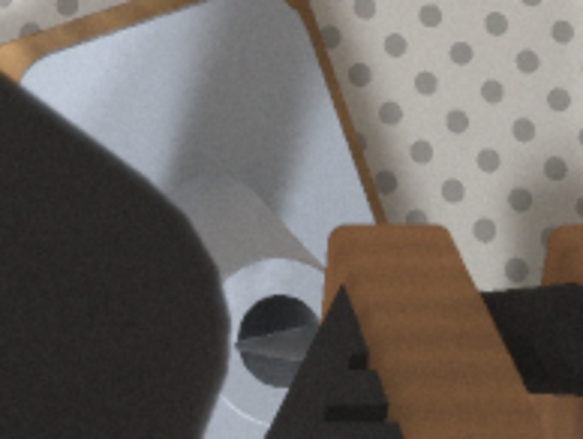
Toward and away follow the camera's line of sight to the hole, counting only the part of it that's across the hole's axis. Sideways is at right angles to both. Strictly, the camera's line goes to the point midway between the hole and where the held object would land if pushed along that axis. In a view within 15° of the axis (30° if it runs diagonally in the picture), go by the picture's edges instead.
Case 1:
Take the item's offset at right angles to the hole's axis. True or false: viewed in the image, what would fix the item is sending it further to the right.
True
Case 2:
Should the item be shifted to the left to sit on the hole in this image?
No
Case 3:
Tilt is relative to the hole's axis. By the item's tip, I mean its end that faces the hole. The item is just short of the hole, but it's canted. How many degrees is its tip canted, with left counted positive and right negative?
+13°
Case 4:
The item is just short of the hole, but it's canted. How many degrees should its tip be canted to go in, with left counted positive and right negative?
-13°
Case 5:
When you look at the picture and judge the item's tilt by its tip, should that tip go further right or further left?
The tip should go further right.
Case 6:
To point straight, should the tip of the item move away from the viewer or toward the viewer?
toward
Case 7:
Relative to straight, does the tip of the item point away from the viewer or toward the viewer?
away
